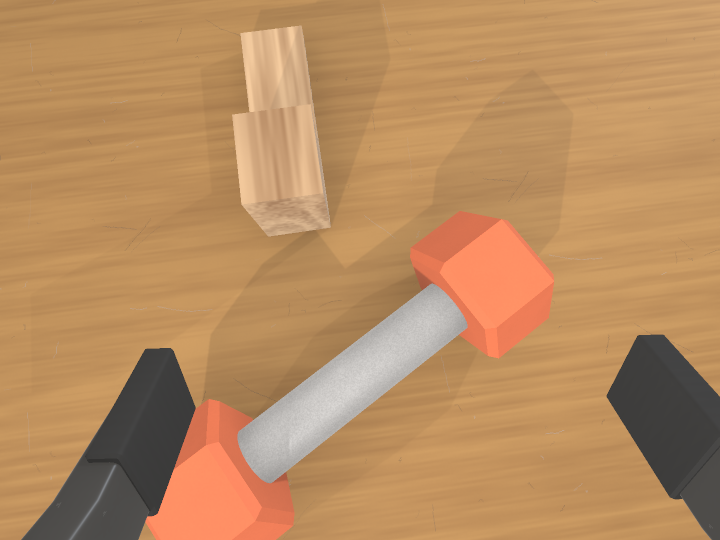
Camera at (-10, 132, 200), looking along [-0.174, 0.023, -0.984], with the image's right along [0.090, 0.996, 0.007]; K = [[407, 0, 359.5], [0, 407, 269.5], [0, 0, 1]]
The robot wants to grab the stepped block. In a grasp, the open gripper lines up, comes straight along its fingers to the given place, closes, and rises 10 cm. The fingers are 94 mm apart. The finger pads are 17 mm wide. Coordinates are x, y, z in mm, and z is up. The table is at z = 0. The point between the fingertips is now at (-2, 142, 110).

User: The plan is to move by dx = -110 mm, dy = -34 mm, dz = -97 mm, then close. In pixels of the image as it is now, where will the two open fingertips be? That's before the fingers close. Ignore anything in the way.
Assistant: (194, 138) and (384, 134)

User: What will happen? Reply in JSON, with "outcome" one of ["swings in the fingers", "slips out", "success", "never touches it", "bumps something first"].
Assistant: {"outcome": "success"}

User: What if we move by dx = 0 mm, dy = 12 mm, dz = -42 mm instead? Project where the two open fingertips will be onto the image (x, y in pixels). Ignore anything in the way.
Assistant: (277, 363) and (571, 355)

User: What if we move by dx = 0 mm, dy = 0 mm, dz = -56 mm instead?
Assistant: (252, 365) and (518, 357)

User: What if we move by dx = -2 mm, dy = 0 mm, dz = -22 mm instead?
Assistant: (219, 365) and (566, 355)

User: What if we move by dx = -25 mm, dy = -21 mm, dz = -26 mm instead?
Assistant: (149, 287) and (475, 279)

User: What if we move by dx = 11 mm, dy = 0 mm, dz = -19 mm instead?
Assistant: (217, 416) and (580, 405)

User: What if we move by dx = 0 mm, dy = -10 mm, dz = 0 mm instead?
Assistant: (136, 383) and (571, 371)
